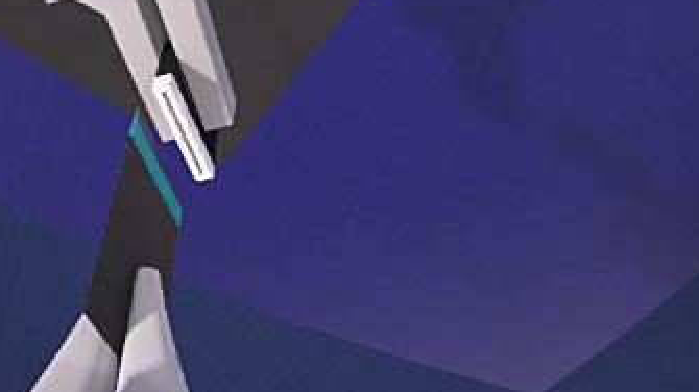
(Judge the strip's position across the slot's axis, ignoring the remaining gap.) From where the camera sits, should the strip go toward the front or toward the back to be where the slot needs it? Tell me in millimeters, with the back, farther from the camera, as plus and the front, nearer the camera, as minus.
+7 mm
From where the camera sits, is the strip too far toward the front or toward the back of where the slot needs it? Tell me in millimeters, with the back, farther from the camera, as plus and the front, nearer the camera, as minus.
-7 mm
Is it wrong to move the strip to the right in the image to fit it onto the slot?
No
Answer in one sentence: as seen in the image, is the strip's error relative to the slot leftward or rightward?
Its error is leftward.
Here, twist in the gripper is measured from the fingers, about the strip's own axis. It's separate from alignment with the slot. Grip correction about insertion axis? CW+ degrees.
+16°
